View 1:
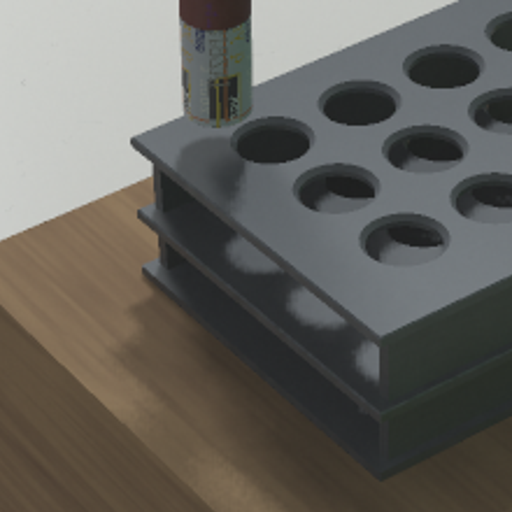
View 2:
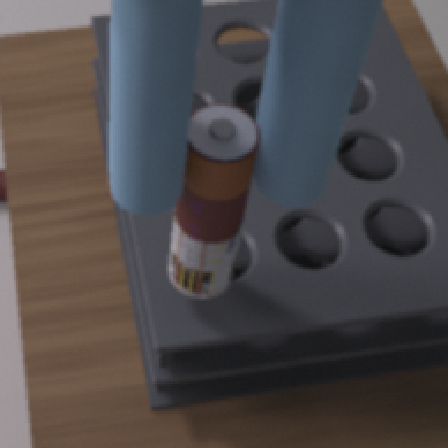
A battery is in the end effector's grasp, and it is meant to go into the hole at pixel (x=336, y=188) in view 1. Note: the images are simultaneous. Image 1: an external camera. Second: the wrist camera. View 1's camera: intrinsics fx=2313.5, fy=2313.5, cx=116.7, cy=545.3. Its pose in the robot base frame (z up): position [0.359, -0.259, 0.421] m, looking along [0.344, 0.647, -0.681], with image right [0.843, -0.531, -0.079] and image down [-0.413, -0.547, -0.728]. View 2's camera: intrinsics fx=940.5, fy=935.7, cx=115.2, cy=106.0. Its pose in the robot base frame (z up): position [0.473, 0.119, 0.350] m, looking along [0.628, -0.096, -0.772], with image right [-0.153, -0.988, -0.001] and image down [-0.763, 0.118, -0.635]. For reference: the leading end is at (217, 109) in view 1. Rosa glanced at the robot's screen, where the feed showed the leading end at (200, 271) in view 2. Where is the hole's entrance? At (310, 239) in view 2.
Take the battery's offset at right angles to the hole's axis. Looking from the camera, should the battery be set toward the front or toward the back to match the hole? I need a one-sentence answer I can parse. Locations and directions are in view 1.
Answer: It should be set toward the front.
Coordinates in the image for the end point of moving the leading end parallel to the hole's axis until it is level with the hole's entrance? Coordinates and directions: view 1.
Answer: (219, 139)
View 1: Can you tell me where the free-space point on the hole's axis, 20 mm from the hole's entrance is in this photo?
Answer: (335, 102)
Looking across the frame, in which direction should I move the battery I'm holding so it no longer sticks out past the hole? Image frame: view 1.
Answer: To the right.
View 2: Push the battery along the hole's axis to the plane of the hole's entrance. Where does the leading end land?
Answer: (198, 286)
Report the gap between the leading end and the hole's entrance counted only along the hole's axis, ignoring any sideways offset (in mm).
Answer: 7.1
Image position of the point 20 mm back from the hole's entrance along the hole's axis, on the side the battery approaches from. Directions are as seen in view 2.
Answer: (324, 192)
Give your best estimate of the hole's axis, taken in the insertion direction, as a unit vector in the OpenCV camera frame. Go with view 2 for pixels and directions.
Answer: [0.00, 0.64, 0.77]
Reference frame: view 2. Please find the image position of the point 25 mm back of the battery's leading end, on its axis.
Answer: (210, 208)
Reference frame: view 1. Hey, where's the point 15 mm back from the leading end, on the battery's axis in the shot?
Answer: (216, 45)
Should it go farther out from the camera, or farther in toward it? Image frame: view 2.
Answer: Farther out from the camera, 20.0 mm.
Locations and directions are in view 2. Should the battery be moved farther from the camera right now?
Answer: Yes
